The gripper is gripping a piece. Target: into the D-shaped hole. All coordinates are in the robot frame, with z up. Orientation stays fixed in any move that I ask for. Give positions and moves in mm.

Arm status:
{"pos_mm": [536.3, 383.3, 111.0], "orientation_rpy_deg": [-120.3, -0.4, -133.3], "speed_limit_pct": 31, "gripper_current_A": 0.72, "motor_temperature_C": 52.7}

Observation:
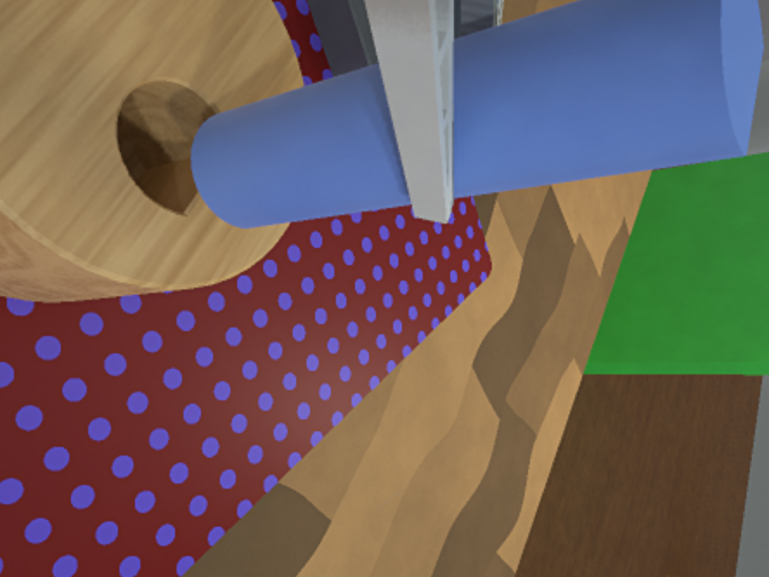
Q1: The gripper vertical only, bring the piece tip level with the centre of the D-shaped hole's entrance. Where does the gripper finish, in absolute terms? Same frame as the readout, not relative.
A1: [536.3, 383.3, 97.5]
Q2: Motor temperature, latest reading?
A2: 52.7 C
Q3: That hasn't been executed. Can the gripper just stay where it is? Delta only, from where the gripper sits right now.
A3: [0.0, 0.0, 0.0]
